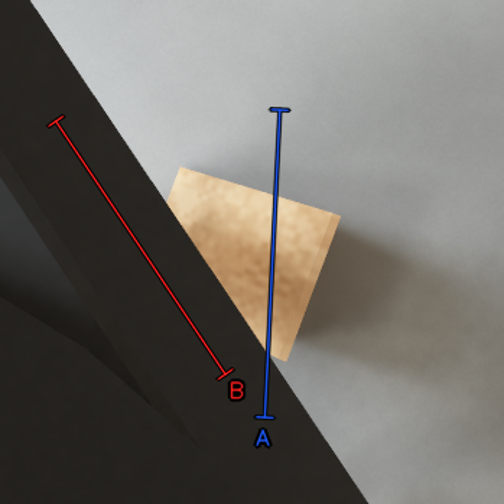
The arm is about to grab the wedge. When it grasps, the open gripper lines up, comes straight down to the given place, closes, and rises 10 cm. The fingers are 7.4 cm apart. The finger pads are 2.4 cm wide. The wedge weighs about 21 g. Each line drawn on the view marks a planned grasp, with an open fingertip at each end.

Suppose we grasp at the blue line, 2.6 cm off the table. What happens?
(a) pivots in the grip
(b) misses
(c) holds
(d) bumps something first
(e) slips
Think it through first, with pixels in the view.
Open fingertips: (264, 417) and (279, 109)
Way in: clear.
The fingers overlap it by 1.5 cm from their tips.
Width at the pads: 3.7 cm
Once gripped, the pads press on it about 10° from head-on.
Weight: about 21 g
Center of mass: (254, 262), 0.9 cm horizontally from the middle of where it's gripped
The pads can hold that.
Answer: c
